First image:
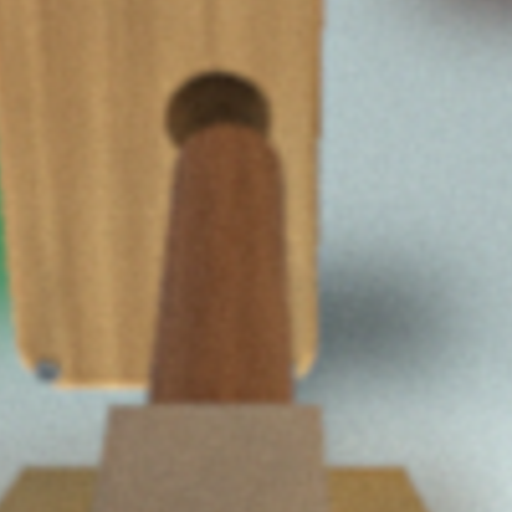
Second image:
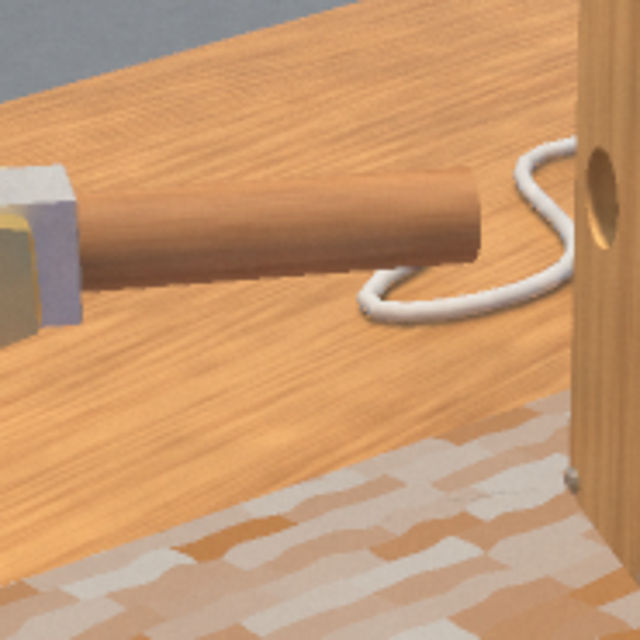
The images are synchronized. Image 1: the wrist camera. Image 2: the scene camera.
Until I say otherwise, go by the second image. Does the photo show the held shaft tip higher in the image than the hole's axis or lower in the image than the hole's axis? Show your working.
Tip at (468, 214), hole at (601, 198)
Gap along the axis ≈ 22.3 mm
Pushed straight in, it lands at (597, 204)
Its miss has a component of 6.5 px toward the bottom of the picture
Scale that way ≈ 6.01 px/mm
Offset = 6.5 / 6.01 = 1.1 mm
Answer: lower
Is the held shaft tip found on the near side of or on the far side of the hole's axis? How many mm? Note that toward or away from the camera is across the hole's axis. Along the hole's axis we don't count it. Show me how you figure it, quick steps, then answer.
The second image: tip at (468, 214), hole at (601, 198)
The first image: tip at (228, 176), hole at (218, 120)
Let g be the gap along the axis, d the offset away from the second image's camera, and s the offset downward in the second image
s ≈ 1.1 mm
In the second image it looks 22.0 mm out along the axis: 0.95 g + 0.3 d = 22.0
In the first image it looks 1.9 mm across the axis (right is positive): 0.93 d - 0.37 s = 1.9
Solving: g = 22.4 mm, d = 2.5 mm
Answer: 2.5 mm to the far side
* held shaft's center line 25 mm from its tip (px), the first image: (225, 269)
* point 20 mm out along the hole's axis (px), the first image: (215, 180)
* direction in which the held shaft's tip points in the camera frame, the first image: [0.00, -0.45, 0.89]
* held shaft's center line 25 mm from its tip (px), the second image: (320, 225)
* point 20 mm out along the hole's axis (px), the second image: (485, 206)
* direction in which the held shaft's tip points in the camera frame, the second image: [0.98, -0.07, 0.17]
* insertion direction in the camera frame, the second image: [0.98, -0.07, 0.17]
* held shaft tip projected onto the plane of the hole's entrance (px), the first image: (231, 110)
